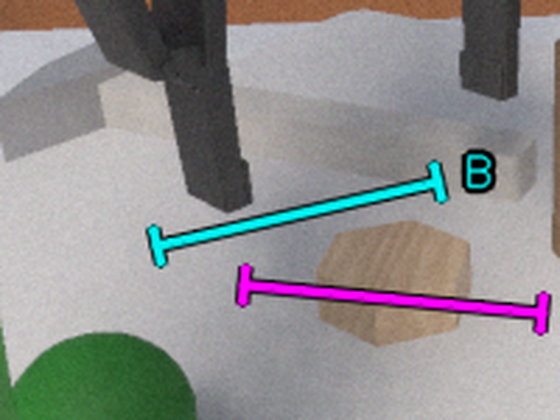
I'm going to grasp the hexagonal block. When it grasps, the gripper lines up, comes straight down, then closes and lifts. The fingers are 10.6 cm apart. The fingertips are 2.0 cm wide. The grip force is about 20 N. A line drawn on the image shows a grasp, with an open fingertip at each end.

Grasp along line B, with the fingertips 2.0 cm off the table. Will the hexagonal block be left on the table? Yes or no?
Yes
